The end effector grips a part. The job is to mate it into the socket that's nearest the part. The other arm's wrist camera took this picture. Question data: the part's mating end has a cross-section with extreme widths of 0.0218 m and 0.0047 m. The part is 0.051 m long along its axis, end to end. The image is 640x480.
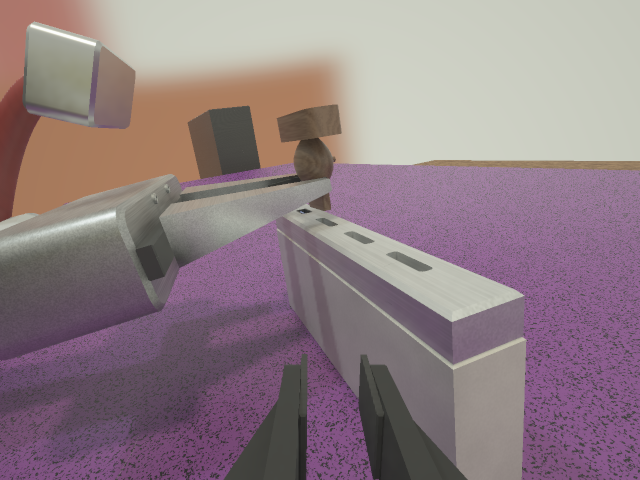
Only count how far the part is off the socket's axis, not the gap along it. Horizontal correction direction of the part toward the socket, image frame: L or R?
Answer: R
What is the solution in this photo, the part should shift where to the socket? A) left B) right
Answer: B
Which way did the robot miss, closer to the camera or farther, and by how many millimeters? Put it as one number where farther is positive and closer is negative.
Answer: +12 mm
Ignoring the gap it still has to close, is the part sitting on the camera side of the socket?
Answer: No
